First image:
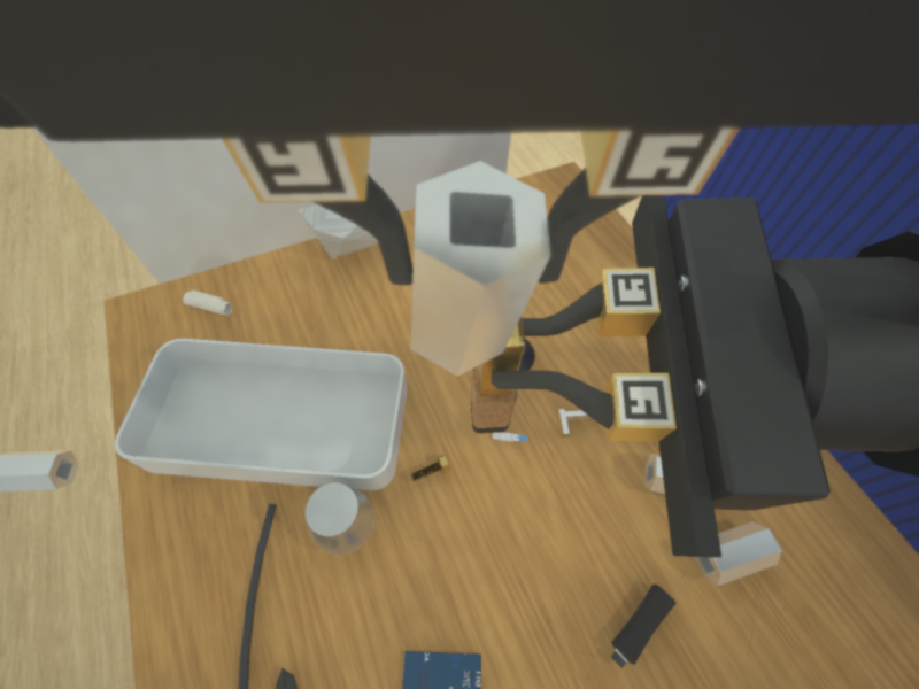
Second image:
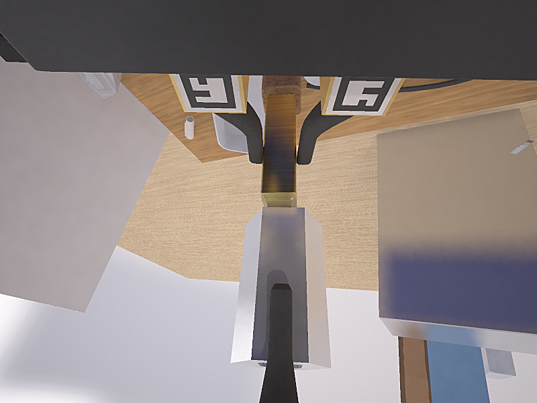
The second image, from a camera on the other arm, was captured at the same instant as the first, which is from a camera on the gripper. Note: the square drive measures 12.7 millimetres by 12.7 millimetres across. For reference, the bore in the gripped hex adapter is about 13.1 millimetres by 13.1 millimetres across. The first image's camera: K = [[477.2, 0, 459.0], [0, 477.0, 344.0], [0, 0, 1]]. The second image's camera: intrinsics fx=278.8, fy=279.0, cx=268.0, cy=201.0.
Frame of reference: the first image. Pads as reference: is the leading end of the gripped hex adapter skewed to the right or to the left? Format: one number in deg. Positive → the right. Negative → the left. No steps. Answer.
-7
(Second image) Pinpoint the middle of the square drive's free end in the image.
(279, 205)
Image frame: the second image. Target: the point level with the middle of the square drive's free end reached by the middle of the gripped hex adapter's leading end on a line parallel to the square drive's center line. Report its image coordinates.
(283, 220)
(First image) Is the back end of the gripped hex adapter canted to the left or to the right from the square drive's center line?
Right
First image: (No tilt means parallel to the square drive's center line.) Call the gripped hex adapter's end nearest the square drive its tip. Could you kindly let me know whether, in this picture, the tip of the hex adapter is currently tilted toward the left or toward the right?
The tip is tilted toward the left.
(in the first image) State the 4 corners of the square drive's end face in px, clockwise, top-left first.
(483, 310), (518, 308), (522, 339), (486, 341)
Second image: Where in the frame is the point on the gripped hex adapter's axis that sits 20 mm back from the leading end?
(282, 272)
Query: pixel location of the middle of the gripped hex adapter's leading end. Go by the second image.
(283, 224)
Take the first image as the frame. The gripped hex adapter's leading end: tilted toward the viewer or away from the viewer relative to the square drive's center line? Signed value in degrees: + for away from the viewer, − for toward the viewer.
-1
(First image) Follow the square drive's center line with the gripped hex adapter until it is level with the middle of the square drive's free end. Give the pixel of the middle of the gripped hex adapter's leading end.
(457, 330)
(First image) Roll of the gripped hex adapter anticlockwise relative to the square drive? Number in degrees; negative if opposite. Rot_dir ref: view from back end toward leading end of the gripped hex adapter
-3
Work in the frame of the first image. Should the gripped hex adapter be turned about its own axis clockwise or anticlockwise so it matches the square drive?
Anticlockwise
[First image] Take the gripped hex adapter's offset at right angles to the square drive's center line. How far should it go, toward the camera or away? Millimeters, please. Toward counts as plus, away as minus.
-2.4 mm
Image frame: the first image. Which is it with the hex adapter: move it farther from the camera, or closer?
Move it farther from the camera, 2.4 mm.
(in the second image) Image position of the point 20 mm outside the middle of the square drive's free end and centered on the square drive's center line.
(277, 259)
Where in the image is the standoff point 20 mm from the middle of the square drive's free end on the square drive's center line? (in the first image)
(507, 290)
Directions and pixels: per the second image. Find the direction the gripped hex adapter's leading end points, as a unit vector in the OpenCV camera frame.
[0.05, -0.82, 0.57]
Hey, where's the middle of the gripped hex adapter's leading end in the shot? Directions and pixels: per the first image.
(457, 327)
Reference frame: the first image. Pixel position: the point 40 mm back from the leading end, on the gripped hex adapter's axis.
(475, 247)
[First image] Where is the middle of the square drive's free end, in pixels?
(502, 324)
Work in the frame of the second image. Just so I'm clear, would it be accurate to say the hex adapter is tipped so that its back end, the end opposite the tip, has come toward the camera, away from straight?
Yes
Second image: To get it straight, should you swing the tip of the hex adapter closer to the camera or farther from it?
closer
